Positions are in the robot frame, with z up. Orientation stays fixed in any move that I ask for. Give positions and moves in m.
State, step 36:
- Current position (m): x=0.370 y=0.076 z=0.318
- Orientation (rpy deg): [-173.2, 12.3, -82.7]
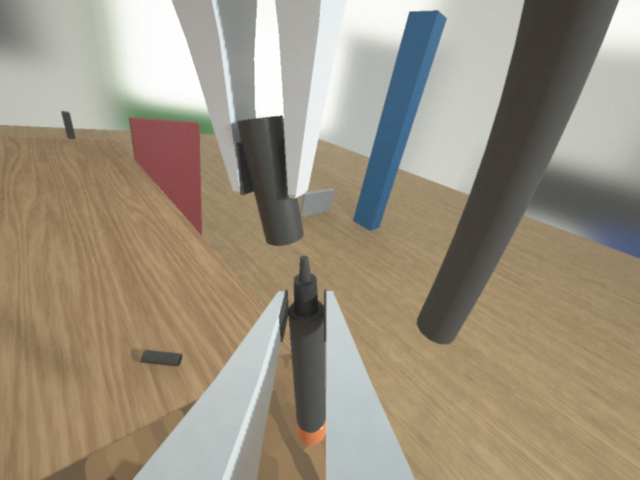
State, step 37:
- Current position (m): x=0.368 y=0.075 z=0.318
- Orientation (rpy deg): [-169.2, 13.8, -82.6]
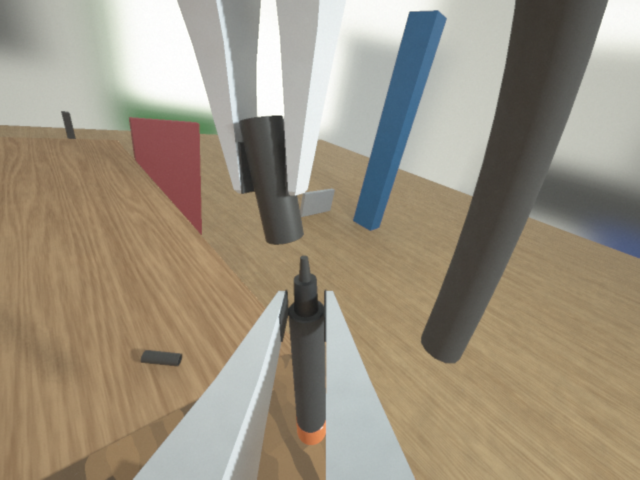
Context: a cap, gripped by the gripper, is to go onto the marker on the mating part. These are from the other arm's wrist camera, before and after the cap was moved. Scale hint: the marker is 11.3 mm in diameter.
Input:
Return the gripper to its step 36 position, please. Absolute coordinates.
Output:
x=0.370 y=0.076 z=0.318

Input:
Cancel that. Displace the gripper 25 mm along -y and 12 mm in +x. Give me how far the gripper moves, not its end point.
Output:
x=0.012 y=-0.025 z=0.000
